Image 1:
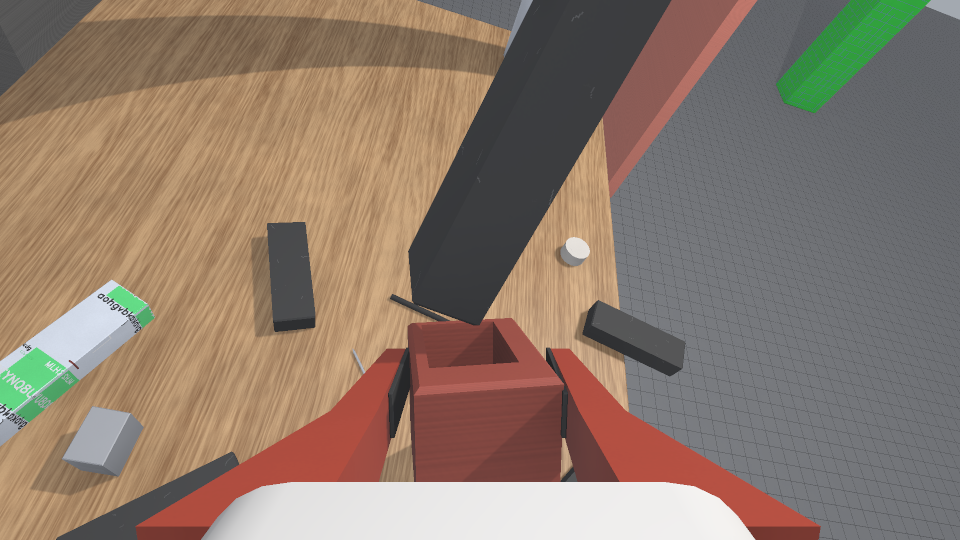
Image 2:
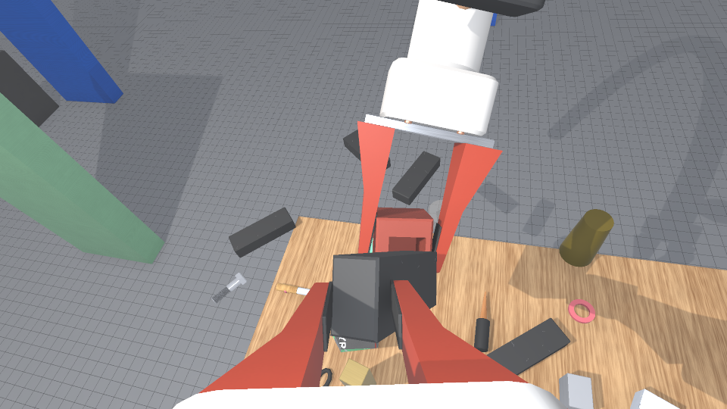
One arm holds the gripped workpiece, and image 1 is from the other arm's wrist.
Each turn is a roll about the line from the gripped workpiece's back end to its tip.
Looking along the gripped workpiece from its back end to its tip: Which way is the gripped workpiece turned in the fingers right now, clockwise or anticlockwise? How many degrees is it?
Clockwise, 4 deg

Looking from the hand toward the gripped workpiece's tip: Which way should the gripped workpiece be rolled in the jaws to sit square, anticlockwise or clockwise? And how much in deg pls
Anticlockwise, 4 deg

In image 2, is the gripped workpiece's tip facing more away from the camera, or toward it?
Away
